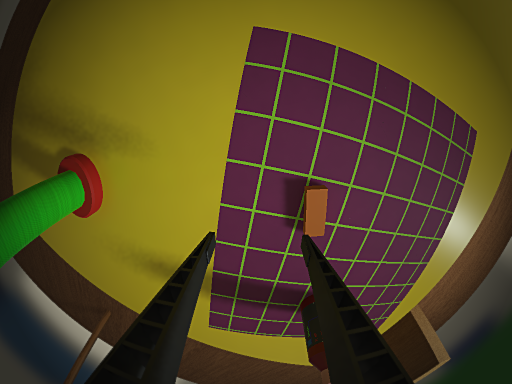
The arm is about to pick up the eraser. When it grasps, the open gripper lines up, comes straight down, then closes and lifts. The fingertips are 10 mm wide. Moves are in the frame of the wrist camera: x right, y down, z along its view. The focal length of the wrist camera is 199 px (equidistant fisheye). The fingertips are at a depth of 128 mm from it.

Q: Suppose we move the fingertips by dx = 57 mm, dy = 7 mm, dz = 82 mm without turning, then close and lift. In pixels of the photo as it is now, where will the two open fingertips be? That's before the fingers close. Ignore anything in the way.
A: (284, 227) and (333, 227)

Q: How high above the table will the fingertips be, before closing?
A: 6 mm

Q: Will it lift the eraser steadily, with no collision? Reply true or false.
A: true

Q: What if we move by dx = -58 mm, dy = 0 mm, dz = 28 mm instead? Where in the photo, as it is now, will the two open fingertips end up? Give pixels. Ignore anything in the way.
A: (158, 227) and (221, 232)

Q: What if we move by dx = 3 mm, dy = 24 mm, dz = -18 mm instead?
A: (216, 283) and (310, 284)
